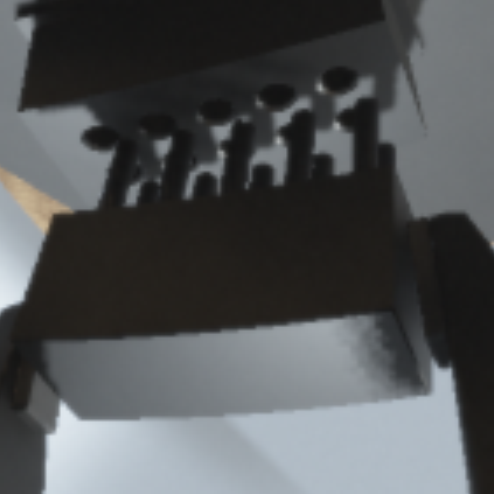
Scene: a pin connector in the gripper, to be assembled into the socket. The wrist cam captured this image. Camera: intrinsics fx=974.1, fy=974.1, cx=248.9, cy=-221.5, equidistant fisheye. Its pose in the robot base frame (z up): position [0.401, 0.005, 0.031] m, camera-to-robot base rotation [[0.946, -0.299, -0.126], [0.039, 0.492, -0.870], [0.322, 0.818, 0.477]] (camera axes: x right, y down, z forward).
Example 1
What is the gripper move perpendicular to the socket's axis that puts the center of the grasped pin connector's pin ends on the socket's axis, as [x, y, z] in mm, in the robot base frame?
[-3.0, 0.0, -1.8]
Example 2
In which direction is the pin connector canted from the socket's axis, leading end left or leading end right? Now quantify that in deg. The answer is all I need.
9° right
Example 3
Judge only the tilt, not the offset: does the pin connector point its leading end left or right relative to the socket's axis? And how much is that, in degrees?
9° right
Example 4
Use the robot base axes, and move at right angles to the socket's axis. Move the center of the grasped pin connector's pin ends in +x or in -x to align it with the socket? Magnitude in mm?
3 mm -x
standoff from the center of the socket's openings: 3 mm
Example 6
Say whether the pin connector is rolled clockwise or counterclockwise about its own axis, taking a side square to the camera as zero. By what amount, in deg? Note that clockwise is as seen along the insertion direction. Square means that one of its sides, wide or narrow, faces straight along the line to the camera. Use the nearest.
25° counterclockwise
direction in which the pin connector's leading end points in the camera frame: [0.11, -0.39, 0.91]
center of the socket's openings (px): (226, 131)
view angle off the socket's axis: 50°
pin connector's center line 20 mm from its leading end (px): (234, 271)
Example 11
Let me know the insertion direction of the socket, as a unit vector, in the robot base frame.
[0.00, -1.00, 0.00]
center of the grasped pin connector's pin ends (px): (253, 150)
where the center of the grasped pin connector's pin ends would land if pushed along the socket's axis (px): (252, 134)
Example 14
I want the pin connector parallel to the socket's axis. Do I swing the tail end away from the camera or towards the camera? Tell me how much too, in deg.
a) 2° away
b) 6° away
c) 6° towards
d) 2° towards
b
